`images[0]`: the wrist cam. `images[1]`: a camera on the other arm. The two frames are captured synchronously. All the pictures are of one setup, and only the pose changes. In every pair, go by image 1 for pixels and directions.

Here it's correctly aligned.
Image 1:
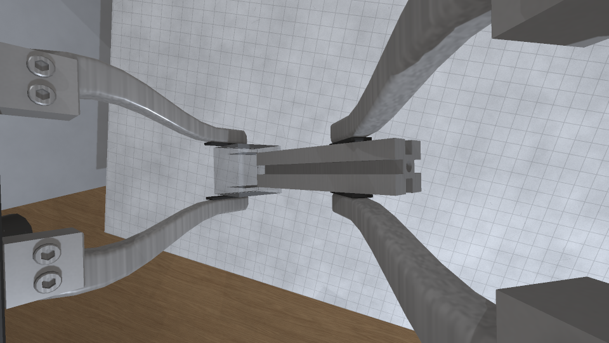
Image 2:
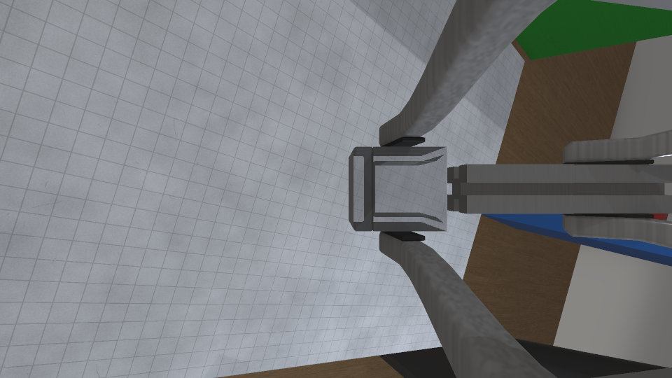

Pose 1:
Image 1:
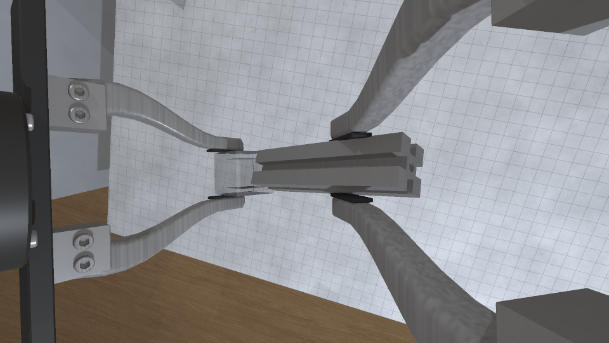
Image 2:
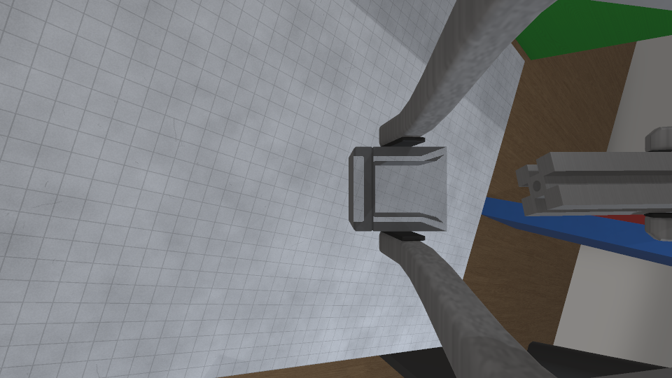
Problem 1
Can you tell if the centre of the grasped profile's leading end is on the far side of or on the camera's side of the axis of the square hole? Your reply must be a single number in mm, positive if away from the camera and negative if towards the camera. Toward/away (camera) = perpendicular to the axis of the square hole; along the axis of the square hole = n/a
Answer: -10.9

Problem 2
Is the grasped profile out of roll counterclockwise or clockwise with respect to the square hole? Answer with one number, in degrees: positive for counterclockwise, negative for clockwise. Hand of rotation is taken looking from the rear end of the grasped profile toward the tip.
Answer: -16

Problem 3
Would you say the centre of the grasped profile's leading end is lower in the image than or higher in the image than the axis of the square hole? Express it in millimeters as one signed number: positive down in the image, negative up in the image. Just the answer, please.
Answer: -0.7

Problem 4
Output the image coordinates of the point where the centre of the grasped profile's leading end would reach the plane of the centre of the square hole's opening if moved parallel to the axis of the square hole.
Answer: [238, 171]

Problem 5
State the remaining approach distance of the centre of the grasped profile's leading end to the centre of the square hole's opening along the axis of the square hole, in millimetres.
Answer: 26.9 mm

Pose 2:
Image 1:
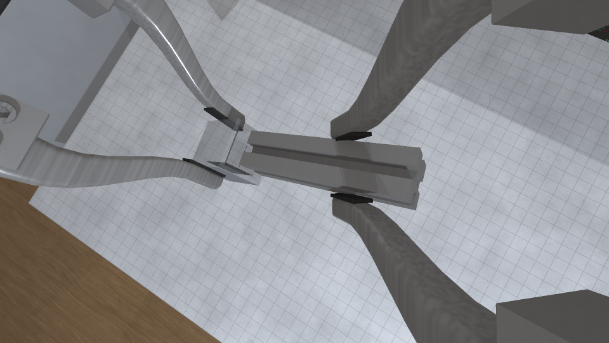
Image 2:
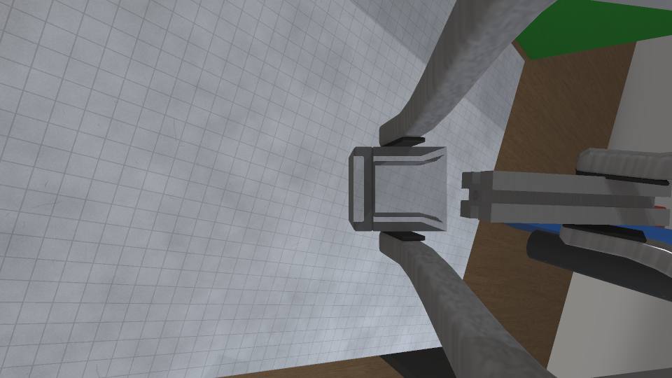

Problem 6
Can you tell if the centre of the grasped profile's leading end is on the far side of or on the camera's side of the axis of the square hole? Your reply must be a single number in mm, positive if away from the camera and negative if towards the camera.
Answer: -4.7

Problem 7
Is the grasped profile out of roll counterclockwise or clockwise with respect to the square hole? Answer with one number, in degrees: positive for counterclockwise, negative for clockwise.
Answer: 1

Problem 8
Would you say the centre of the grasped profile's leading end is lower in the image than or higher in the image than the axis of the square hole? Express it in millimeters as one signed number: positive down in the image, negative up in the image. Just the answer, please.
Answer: 0.2

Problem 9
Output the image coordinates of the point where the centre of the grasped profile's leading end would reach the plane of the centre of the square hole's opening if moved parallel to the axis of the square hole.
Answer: [240, 153]

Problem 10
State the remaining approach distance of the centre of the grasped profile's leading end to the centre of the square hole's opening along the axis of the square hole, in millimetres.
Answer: 12.1 mm

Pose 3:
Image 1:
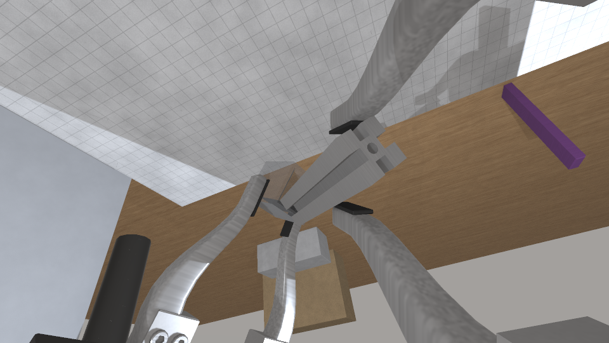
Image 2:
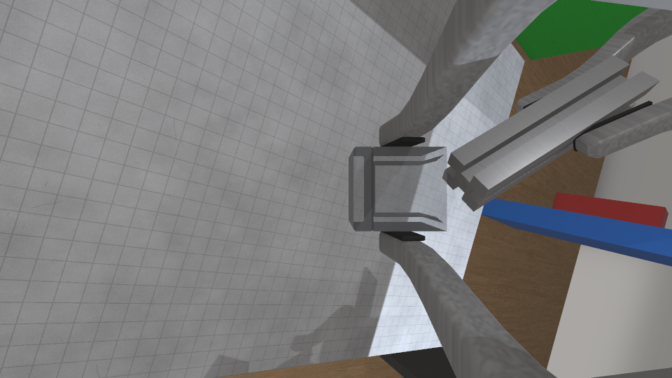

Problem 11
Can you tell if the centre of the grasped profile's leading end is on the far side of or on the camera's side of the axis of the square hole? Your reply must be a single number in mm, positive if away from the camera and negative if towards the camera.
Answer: -3.9

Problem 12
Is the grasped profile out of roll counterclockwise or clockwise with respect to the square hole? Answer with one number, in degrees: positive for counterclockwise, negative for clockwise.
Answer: -31

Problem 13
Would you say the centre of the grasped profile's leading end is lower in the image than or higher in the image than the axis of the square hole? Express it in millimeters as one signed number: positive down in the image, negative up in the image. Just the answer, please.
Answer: 5.2

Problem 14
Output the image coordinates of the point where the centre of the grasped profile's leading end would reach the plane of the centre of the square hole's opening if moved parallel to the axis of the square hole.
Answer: [291, 203]

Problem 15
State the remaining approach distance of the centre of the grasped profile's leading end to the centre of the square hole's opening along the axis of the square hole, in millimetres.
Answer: 7.2 mm
